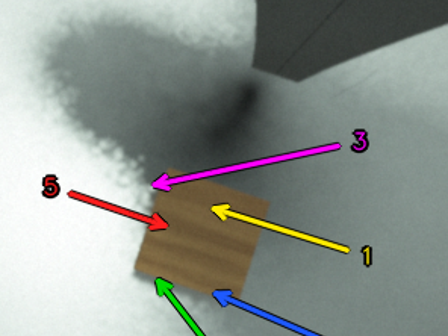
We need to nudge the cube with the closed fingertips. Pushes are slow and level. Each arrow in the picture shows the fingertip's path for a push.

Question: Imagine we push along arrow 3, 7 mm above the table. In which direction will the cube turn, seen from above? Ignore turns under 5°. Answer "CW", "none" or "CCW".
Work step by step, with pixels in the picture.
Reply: The push goes from (338, 146) to (155, 184).
In the picture, it goes mostly left.
The center of mass is at (197, 237).
The push's line passes above the center of mass.
Pushing left, above the center of mass, turns it counterclockwise.
Answer: CCW
